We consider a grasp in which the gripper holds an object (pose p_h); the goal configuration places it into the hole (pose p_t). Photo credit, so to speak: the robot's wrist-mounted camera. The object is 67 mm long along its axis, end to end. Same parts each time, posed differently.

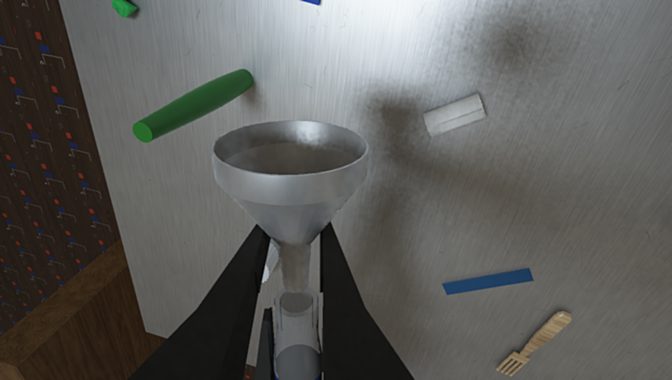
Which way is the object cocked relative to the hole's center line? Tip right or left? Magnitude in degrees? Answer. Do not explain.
0°

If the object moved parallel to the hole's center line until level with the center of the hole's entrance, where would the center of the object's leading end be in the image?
(296, 300)

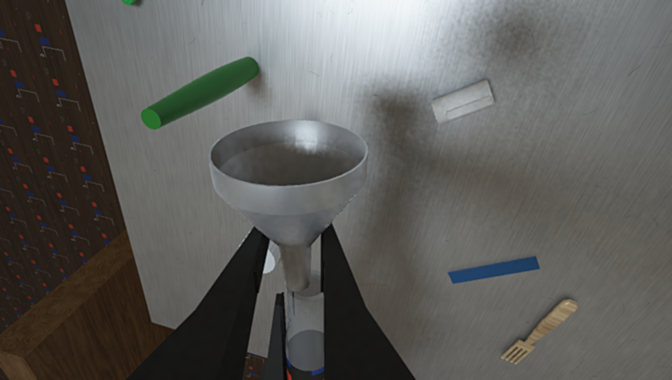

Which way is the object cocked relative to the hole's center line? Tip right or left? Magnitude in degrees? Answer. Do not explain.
1° right

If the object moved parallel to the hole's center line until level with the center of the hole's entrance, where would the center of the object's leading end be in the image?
(297, 287)
